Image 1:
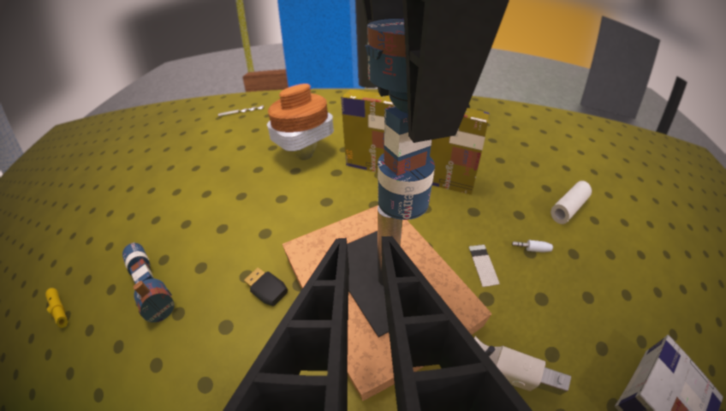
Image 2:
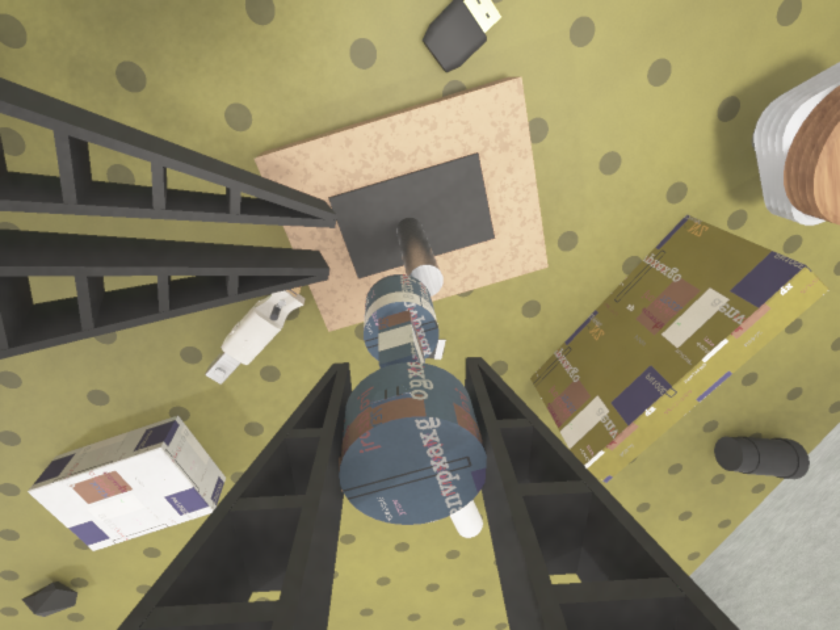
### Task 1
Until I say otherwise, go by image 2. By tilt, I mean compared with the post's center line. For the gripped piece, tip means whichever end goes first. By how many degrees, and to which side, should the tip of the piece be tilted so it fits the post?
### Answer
2° to the left
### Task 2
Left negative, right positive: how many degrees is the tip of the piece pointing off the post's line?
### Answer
2°
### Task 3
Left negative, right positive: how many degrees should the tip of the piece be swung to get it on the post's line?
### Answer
-2°
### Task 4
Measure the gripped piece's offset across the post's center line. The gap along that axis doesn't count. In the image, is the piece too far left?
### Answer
Yes
